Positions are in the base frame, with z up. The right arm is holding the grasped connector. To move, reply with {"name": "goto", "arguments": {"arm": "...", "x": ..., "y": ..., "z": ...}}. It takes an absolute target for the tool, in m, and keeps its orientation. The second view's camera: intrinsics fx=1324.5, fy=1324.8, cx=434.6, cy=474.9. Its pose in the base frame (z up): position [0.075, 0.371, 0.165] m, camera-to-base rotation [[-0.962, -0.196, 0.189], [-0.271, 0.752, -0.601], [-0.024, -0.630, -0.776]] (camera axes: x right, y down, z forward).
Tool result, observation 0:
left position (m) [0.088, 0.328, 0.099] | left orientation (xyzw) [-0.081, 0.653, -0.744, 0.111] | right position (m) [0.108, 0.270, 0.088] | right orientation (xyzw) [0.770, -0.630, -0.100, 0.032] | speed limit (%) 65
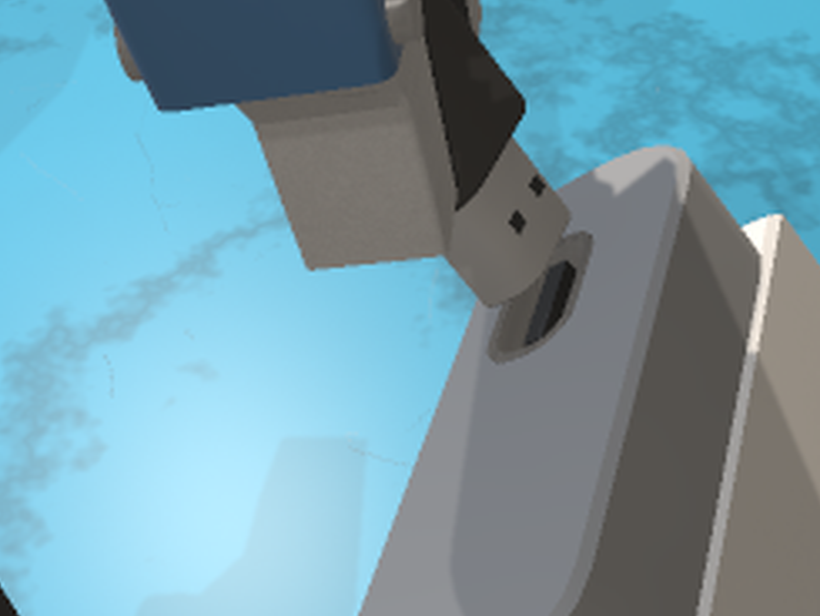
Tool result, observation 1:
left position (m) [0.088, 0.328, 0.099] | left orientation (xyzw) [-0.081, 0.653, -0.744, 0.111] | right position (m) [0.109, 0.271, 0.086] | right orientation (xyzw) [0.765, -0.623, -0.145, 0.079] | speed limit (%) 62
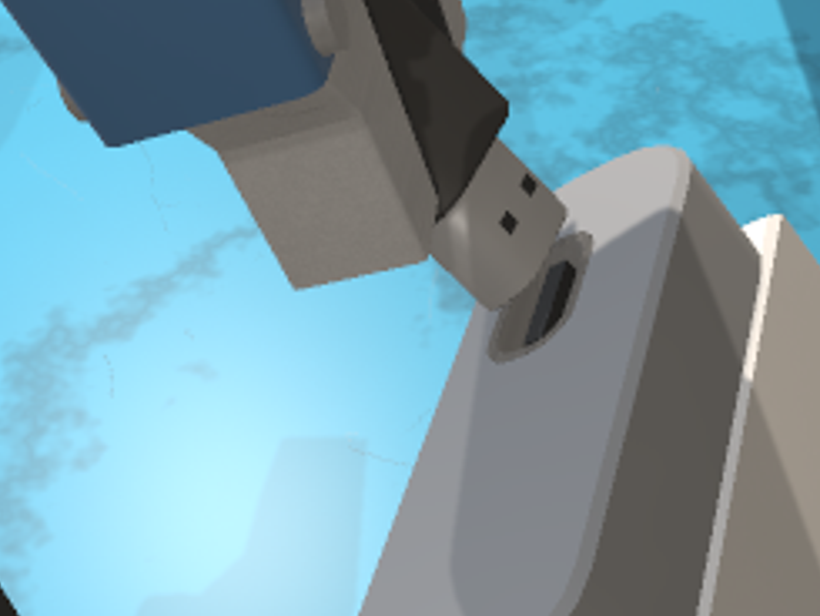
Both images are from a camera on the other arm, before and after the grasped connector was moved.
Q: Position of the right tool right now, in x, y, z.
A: [0.109, 0.271, 0.086]
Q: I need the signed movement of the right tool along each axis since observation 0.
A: [0.001, 0.001, -0.002]
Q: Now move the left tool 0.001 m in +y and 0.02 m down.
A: {"name": "goto", "arguments": {"arm": "left", "x": 0.088, "y": 0.329, "z": 0.079}}
